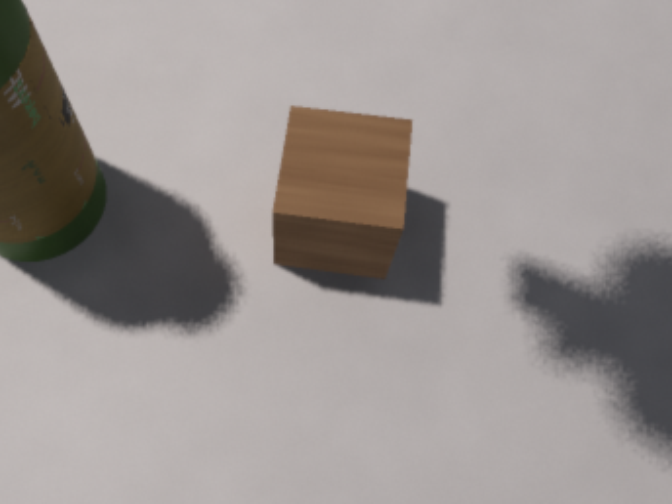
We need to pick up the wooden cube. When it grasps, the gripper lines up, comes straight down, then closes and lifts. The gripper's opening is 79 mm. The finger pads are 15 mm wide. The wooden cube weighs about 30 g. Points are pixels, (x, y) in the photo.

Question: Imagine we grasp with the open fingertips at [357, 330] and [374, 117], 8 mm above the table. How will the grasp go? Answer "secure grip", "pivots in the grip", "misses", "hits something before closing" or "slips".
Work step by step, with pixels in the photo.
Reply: Way in: clear.
The fingers overlap it by 29 mm from their tips.
Width at the pads: 36 mm
Once gripped, the pads press on it head-on.
Weight: about 30 g
Center of mass: [339, 195], 10 mm horizontally from the middle of where it's gripped
The pads can hold that.
Answer: secure grip
